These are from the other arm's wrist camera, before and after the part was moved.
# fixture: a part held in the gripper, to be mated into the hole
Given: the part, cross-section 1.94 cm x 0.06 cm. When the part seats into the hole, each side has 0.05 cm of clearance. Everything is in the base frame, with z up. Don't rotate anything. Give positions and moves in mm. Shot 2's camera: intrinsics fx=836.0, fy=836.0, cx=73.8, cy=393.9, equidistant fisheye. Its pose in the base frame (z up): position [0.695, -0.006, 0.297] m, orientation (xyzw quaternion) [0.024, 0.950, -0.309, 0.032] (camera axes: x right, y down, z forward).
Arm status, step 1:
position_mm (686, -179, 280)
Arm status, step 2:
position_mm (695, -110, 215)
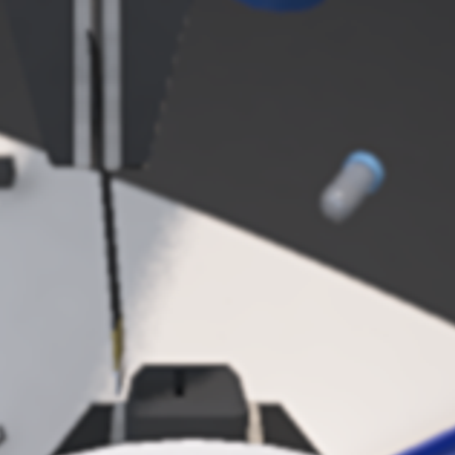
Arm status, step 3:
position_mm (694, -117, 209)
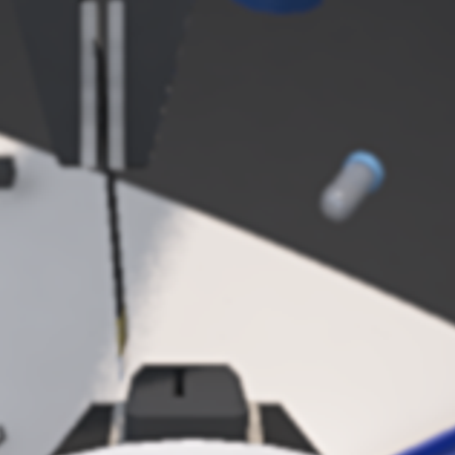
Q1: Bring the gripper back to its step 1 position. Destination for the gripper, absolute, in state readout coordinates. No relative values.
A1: (686, -179, 280)
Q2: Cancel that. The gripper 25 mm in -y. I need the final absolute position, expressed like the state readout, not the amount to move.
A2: (694, -142, 209)
